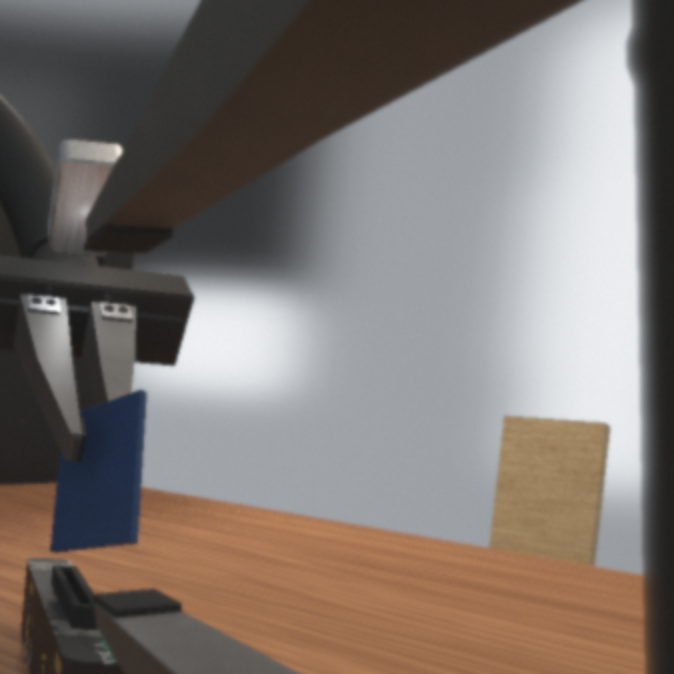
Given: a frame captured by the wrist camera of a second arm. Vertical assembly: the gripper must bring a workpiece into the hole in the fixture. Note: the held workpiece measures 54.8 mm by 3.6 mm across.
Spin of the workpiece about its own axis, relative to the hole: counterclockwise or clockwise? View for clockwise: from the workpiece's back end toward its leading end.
counterclockwise

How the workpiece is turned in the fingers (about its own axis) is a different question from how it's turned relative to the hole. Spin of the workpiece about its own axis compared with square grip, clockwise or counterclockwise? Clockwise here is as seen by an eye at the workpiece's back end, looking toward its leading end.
counterclockwise

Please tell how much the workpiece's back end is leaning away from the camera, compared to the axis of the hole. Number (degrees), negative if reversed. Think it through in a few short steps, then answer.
If it were straight, the workpiece would be seen about 78° from end-on
It's seen about 99° from end-on
Its back end leans 99 - 78 = 21° away from the camera, so its leading end points toward the camera
So: 21
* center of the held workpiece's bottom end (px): (90, 548)
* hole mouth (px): (75, 583)
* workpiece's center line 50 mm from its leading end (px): (99, 435)
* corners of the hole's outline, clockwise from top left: (61, 567), (70, 567), (92, 604), (81, 603)
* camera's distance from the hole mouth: 29.3 cm
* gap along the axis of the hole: 15.0 mm
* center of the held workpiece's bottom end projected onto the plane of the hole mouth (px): (87, 583)
